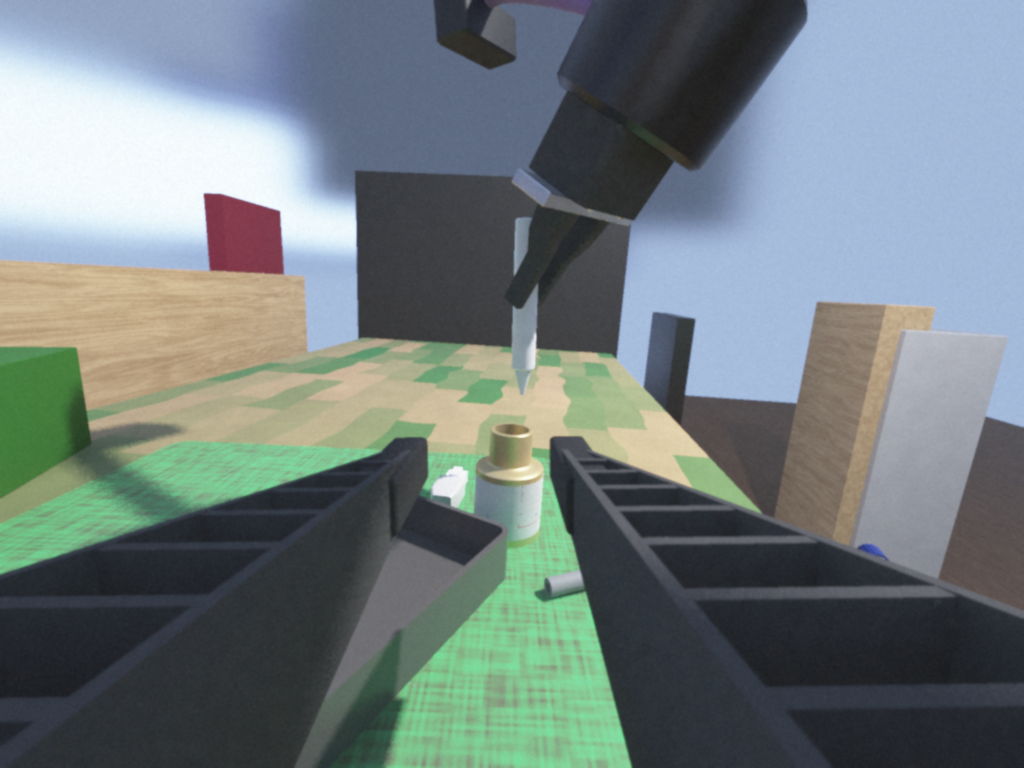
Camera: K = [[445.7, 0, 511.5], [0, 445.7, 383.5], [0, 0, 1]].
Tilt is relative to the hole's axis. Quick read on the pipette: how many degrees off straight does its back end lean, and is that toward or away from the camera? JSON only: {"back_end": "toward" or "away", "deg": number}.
{"back_end": "toward", "deg": 3}
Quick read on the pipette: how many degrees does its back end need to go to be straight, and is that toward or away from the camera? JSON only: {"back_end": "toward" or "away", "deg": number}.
{"back_end": "away", "deg": 3}
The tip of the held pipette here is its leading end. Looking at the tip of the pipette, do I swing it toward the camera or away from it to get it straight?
Toward
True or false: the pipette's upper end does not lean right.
true
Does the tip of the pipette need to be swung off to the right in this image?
No.
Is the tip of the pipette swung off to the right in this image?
Yes.
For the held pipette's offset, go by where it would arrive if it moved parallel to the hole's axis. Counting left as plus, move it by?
4.4 mm
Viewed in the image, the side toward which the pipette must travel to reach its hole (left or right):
Left
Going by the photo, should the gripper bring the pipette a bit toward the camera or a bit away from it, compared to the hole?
A bit toward the camera, 38.7 mm.
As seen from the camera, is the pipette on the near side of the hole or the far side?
far
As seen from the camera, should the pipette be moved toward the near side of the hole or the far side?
near
